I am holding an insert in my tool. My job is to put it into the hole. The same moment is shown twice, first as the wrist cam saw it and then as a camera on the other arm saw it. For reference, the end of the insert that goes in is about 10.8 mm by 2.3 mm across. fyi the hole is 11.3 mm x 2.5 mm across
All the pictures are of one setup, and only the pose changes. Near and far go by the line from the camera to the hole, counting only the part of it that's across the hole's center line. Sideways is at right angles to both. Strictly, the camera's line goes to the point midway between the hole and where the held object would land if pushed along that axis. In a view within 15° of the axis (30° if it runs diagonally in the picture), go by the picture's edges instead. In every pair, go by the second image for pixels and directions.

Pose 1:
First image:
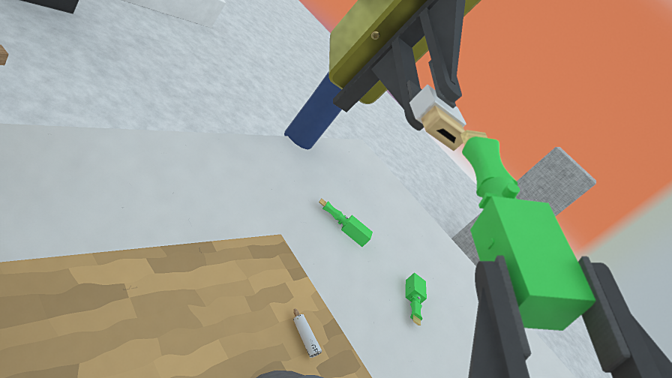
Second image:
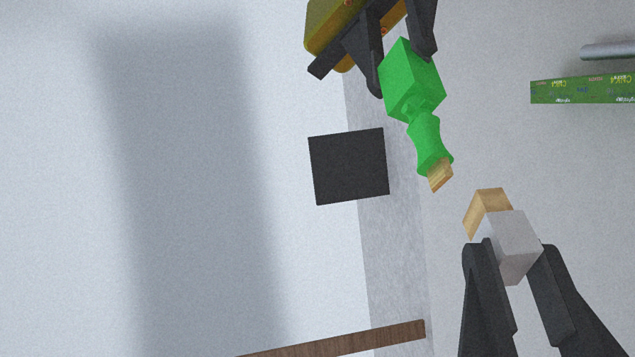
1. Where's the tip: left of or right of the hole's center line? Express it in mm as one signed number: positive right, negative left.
-9.0
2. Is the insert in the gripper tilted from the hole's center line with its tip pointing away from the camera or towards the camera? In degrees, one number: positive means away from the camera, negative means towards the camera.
-2
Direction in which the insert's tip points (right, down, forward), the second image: [0.04, 0.74, -0.67]

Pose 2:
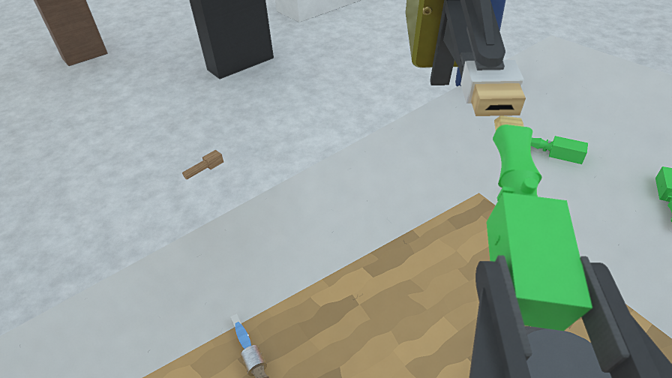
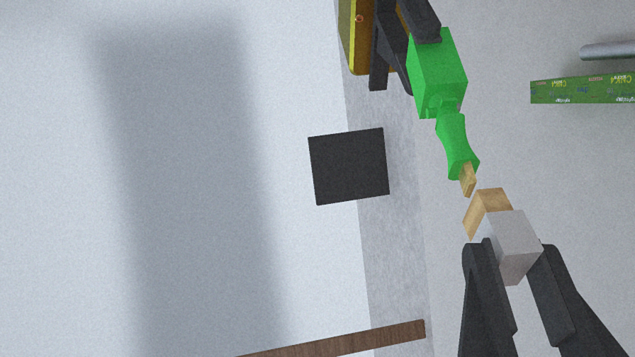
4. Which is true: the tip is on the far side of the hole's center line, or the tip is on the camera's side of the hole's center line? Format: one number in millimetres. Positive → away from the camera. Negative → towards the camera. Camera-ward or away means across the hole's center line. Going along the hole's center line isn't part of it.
1.1
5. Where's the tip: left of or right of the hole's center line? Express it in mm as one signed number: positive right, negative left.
-1.2
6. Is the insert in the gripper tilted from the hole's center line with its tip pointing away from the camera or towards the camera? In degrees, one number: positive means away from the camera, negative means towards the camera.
4
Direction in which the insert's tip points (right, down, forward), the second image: [0.05, 0.82, -0.57]

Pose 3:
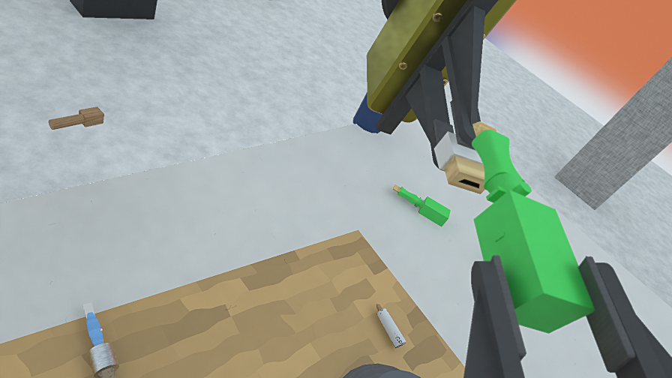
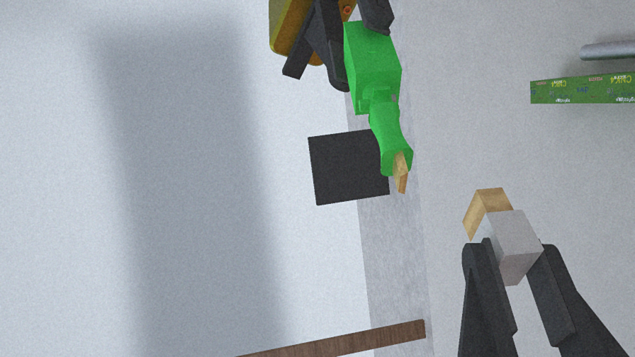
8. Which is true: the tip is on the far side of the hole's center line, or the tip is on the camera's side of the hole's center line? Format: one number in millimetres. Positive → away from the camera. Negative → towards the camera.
-24.4
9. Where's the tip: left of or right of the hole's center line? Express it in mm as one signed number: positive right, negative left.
-19.3
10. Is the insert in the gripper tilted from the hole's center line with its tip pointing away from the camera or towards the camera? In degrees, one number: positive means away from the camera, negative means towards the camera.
1
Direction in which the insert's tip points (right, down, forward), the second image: [0.08, 0.76, -0.64]

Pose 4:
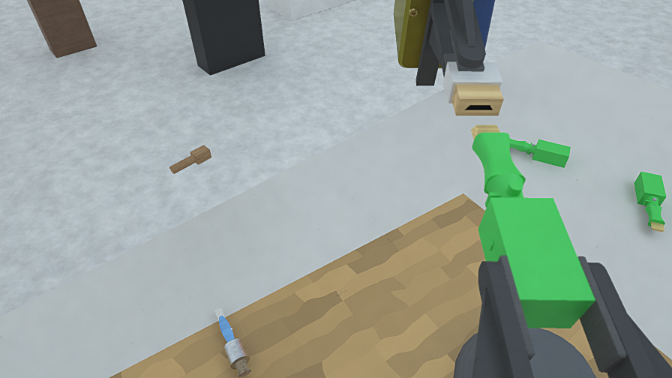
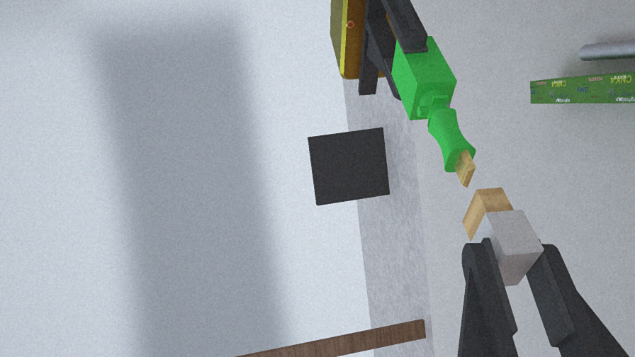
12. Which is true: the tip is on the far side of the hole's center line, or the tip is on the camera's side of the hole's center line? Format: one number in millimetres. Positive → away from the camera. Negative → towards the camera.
0.0
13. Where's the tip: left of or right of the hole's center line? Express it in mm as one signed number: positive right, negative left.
0.0
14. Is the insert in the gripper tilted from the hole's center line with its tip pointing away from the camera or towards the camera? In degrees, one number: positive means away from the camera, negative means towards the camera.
0
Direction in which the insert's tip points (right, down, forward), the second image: [0.11, 0.74, -0.66]

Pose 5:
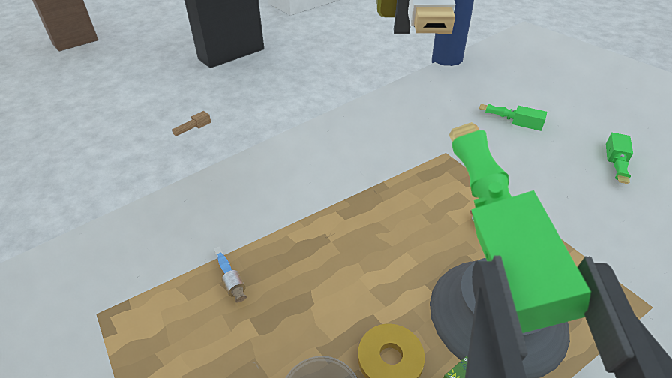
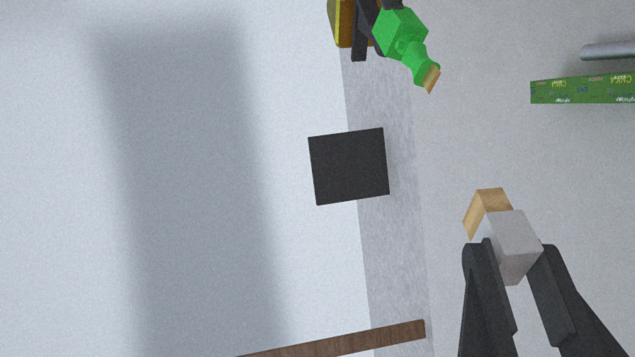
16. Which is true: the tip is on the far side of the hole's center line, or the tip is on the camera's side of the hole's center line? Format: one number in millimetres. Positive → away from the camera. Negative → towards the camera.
4.0
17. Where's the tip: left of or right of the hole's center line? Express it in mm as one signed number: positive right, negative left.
3.3
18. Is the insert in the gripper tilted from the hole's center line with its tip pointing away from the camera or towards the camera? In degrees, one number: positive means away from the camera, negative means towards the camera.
-7
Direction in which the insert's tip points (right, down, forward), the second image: [0.11, 0.65, -0.75]
